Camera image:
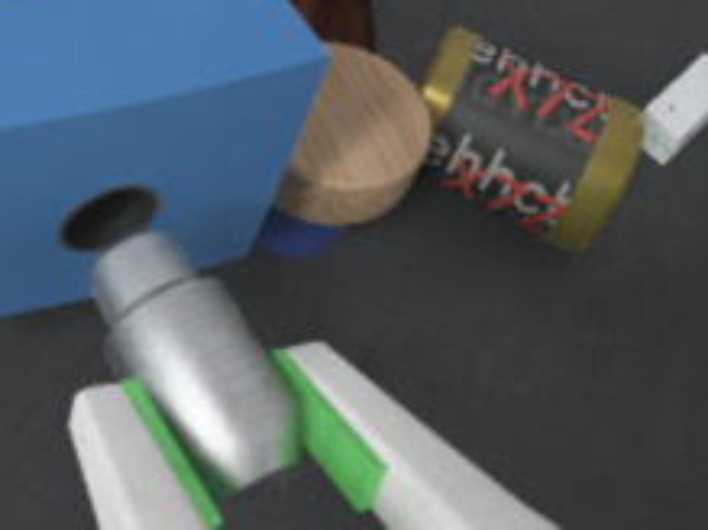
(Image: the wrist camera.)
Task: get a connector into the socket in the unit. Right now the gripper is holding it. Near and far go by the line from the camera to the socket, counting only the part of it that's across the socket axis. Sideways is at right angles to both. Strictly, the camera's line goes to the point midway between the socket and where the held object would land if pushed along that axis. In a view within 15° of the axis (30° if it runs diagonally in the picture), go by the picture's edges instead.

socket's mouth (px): [109, 219]
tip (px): [127, 251]
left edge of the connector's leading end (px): [96, 267]
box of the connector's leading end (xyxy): [96, 229, 157, 272]
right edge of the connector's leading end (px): [157, 234]
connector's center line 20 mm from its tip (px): [181, 350]
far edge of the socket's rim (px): [118, 240]
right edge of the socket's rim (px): [153, 199]
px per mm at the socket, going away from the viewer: 3.1
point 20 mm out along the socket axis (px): [150, 317]
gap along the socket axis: 7.8 mm
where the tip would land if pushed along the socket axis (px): [111, 214]
